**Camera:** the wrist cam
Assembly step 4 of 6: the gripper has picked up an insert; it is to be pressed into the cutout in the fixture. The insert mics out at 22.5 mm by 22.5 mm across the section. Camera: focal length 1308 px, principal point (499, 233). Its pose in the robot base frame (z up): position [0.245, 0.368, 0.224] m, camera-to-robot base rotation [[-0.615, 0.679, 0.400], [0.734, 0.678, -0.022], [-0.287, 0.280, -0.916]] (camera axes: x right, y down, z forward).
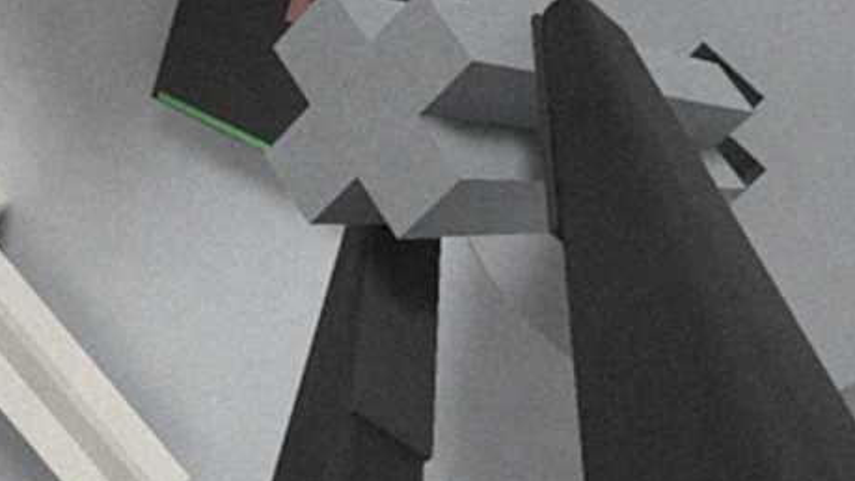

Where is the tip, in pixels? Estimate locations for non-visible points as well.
(674, 143)

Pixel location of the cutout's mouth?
(671, 136)

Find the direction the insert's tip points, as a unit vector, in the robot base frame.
[0.02, 0.34, -0.94]

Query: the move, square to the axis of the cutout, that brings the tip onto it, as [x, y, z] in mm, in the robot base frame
[1.3, -0.8, 0.0]

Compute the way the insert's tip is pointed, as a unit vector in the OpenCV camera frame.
[0.51, -0.02, 0.86]

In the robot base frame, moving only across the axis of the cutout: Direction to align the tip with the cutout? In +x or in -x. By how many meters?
+x, 0.001 m

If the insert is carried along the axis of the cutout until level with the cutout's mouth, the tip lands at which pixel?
(681, 133)

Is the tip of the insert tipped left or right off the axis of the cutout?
Right

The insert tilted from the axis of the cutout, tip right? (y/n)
Yes

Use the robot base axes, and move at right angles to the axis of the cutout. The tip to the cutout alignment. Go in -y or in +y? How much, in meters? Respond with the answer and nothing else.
-y, 0.001 m

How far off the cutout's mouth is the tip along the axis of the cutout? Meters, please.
0.006 m

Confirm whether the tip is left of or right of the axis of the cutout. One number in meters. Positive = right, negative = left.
0.001

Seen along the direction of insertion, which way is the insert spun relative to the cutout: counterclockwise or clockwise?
It's spun clockwise.

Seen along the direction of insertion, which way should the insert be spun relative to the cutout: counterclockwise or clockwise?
It should be spun counterclockwise.

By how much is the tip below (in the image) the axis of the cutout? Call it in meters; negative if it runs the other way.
-0.001

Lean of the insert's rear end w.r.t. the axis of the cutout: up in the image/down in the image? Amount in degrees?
Up, 14°

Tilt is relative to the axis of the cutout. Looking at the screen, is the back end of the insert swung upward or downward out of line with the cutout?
upward

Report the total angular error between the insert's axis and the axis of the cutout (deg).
20°
